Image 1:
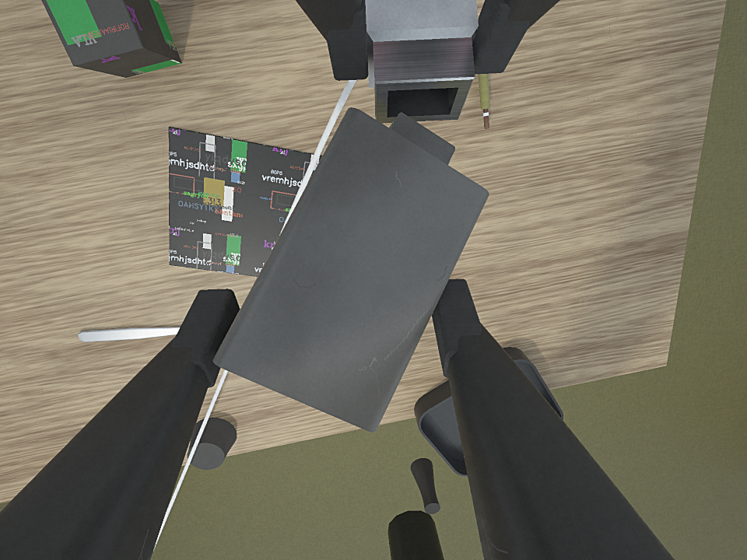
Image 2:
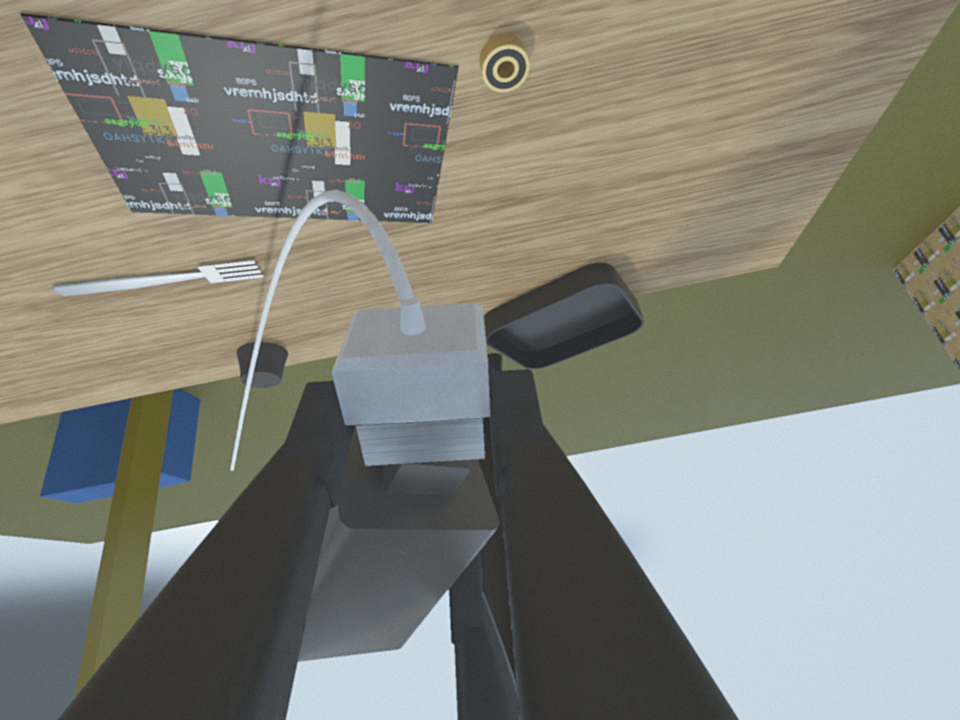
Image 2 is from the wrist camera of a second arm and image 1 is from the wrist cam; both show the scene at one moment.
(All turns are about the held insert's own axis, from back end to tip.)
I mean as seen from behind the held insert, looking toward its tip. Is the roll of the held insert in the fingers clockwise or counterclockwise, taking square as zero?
clockwise

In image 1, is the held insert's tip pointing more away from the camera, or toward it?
away
